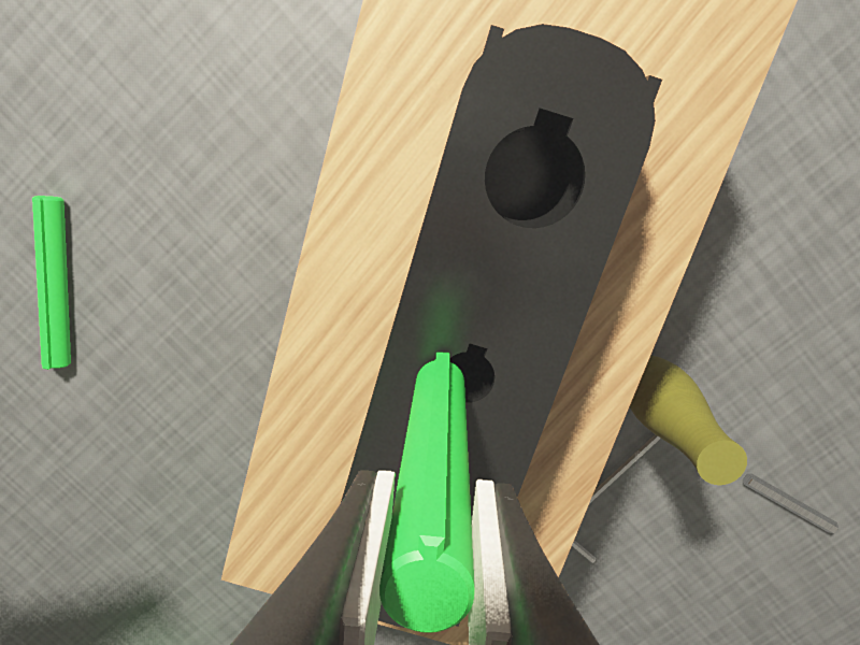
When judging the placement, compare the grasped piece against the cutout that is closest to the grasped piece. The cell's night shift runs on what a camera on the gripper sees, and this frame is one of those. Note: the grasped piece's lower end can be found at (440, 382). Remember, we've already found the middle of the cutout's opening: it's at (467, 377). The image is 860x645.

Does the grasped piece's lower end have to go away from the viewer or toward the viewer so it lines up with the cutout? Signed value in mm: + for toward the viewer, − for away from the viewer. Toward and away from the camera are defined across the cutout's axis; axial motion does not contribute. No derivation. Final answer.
0.5
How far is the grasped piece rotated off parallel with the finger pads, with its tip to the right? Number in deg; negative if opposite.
-0.1
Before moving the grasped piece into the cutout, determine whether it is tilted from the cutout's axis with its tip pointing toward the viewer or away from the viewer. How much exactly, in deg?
away, 0.5 degrees
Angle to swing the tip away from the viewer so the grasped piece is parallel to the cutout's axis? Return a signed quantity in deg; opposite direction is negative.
-0.5
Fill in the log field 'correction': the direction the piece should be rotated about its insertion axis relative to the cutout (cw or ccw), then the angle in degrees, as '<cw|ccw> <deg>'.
cw 12.0
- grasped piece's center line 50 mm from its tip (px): (433, 488)
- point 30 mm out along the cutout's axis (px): (470, 430)
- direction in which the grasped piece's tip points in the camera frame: [0.04, -0.24, 0.97]
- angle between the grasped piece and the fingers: 0.6 degrees
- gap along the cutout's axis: 2.1 mm
